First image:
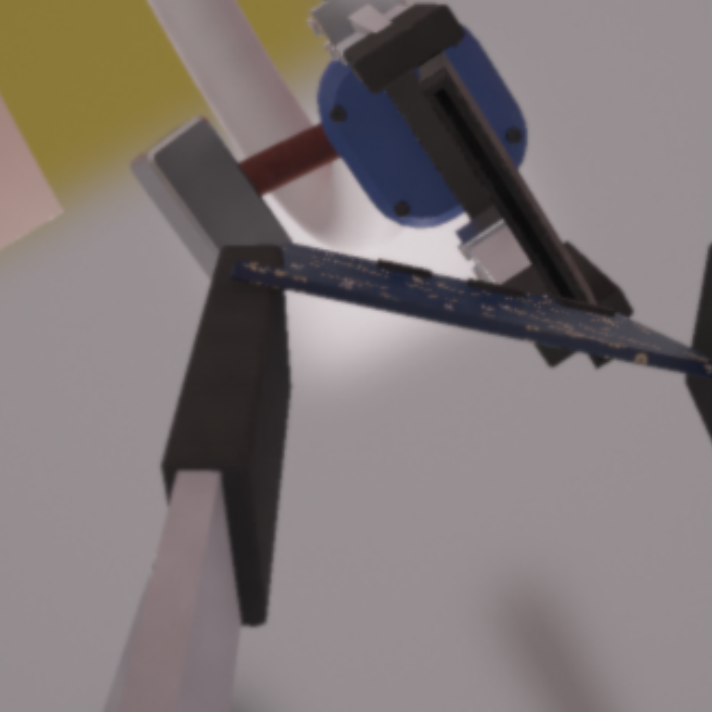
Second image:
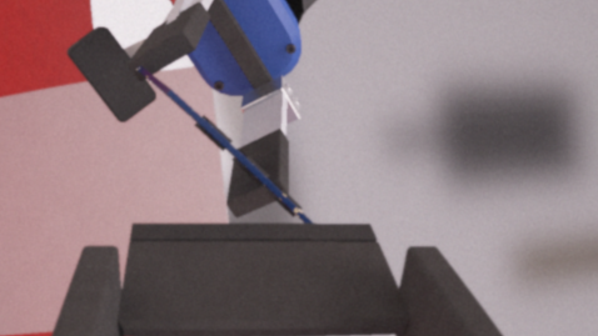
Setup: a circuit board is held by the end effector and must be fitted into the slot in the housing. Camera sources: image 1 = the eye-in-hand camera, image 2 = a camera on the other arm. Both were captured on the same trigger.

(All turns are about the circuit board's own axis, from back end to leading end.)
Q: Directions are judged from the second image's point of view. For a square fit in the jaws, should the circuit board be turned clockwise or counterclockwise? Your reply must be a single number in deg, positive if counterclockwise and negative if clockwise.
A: -13
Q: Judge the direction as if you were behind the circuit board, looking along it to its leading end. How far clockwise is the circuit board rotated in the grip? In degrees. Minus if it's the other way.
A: 13
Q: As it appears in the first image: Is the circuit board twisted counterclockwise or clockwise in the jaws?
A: clockwise
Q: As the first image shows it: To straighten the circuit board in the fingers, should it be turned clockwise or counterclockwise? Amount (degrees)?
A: counterclockwise, 13°
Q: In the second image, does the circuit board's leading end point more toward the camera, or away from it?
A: toward
